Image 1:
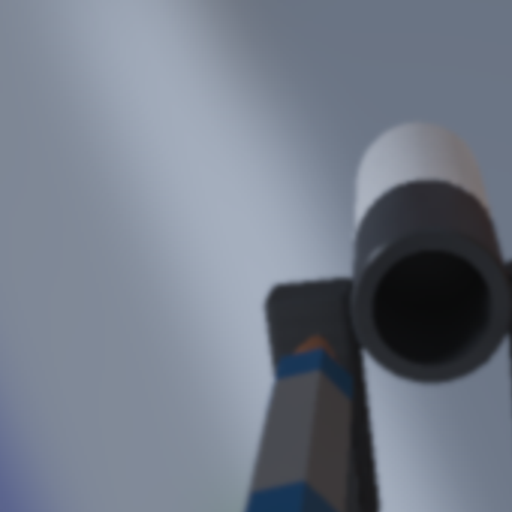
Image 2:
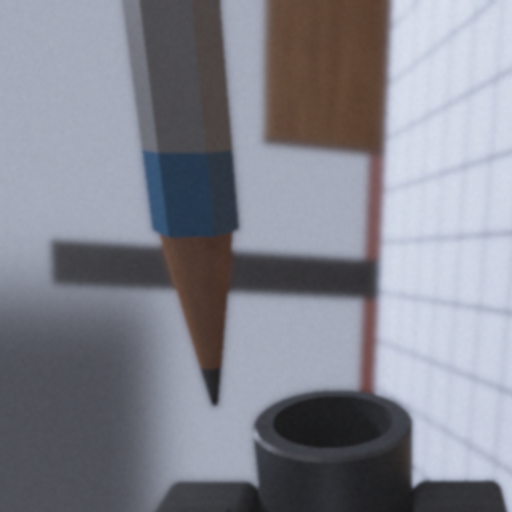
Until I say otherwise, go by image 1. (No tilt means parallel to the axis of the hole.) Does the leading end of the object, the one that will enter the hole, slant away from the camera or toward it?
away
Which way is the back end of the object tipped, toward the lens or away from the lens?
Toward the lens
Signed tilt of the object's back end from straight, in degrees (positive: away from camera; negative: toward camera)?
-3°
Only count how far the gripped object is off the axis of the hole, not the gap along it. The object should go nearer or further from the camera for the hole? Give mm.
Nearer, 2 mm.
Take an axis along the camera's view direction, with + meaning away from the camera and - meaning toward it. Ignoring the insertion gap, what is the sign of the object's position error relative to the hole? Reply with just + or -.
+
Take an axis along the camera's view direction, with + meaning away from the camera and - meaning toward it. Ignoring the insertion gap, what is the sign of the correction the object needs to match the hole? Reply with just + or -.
-
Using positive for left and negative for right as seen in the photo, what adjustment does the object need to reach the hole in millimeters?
-13 mm
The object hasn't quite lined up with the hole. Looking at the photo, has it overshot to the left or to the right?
It has overshot to the left.
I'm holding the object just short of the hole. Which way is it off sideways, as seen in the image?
Left.
